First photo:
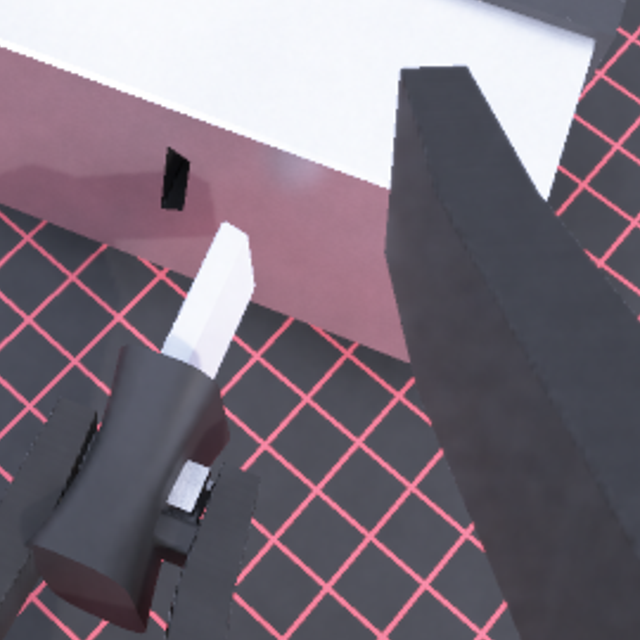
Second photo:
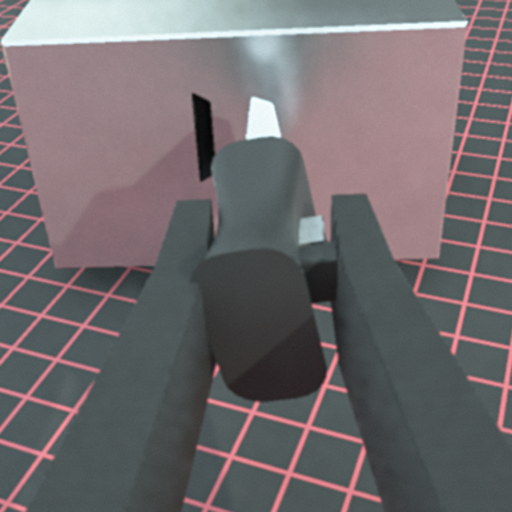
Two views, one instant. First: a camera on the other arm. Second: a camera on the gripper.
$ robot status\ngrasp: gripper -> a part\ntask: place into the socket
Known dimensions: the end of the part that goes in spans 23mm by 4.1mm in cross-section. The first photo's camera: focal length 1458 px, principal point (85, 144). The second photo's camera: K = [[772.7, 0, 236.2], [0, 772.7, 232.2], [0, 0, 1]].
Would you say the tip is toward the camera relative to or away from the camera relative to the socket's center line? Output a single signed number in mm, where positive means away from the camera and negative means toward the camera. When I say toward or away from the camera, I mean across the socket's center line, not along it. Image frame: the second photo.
-6
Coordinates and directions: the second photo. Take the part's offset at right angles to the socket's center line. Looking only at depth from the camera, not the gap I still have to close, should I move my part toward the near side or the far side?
Toward the far side.
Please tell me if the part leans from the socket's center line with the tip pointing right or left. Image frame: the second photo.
Right
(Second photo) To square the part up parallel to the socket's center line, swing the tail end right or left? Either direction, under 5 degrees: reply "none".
none
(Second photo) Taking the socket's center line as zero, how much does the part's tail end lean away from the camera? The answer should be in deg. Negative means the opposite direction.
0
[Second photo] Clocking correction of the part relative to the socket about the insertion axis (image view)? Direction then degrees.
CW 11 deg
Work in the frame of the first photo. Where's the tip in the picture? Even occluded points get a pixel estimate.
(240, 258)
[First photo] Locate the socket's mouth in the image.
(175, 182)
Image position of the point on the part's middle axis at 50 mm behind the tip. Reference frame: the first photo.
(113, 531)
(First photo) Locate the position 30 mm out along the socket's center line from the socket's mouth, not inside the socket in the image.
(108, 331)
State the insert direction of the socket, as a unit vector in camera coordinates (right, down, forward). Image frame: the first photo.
[0.39, -0.81, 0.44]
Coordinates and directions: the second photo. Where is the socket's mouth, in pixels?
(204, 138)
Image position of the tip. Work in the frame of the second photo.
(272, 142)
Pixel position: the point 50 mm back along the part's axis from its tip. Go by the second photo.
(263, 290)
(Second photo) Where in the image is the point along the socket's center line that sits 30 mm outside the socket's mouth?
(195, 211)
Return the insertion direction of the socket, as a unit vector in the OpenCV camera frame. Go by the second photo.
[0.03, -0.58, 0.81]
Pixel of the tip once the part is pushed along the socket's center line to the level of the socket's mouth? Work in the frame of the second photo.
(272, 118)
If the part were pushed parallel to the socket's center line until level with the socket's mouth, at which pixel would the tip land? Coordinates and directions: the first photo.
(263, 202)
